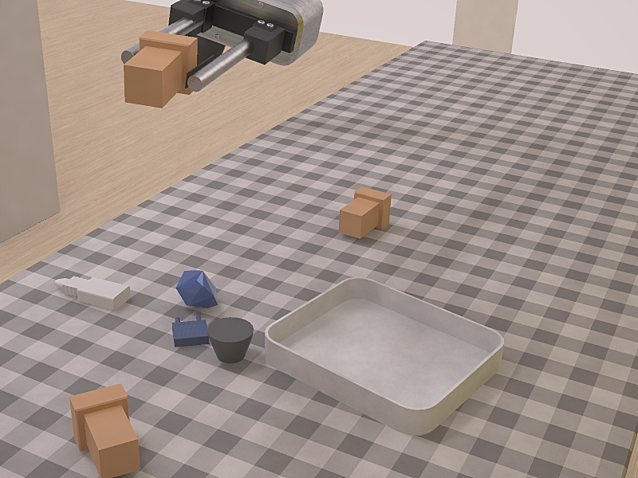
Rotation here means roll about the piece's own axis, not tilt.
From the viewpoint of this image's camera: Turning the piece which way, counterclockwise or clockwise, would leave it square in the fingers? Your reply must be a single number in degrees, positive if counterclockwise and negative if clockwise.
-8.0
